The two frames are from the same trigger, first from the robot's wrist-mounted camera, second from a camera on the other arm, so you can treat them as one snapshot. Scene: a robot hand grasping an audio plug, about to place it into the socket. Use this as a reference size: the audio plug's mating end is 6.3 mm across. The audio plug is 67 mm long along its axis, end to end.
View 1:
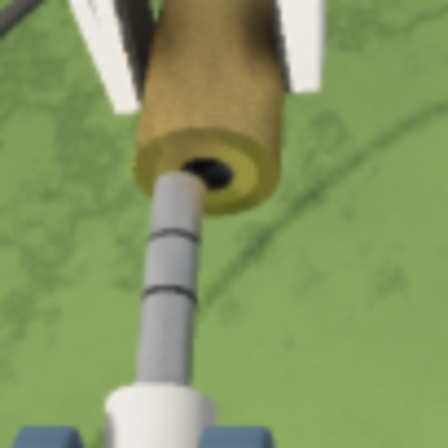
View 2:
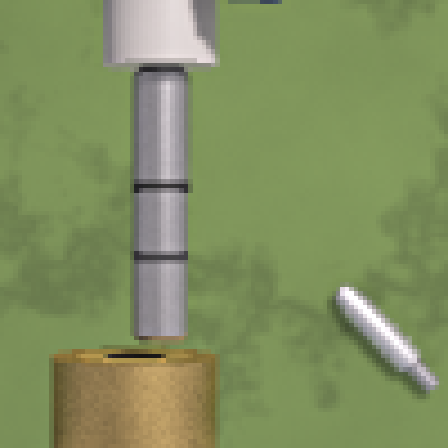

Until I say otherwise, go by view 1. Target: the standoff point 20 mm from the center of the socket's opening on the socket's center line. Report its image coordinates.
(195, 315)
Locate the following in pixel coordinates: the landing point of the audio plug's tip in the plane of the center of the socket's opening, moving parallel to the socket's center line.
(181, 170)
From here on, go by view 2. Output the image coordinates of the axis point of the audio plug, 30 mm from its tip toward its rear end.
(160, 66)
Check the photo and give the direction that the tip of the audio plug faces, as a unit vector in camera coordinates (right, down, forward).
[0.00, 0.99, 0.11]
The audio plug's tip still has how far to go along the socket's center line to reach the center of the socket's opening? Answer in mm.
1.8 mm
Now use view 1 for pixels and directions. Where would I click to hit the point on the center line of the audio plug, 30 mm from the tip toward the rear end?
(161, 407)
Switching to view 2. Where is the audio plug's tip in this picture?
(159, 341)
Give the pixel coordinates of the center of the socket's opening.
(134, 356)
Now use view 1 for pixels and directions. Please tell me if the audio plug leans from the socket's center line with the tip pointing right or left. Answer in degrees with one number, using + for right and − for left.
0
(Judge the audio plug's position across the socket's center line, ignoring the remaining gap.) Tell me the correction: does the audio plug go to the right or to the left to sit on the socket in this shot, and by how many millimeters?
To the right, 3.1 millimeters
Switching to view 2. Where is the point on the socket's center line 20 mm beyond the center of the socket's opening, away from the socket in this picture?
(134, 175)
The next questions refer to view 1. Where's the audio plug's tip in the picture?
(180, 181)
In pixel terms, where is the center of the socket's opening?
(206, 174)
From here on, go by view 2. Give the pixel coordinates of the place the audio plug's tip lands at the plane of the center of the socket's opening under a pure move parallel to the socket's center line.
(159, 357)
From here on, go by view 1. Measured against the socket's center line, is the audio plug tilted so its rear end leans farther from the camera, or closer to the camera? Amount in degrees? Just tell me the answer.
0°
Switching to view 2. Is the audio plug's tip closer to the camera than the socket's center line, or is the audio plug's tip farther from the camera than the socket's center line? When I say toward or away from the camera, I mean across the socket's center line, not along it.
Closer
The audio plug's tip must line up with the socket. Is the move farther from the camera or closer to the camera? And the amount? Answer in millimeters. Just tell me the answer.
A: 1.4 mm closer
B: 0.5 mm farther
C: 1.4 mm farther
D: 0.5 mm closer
C
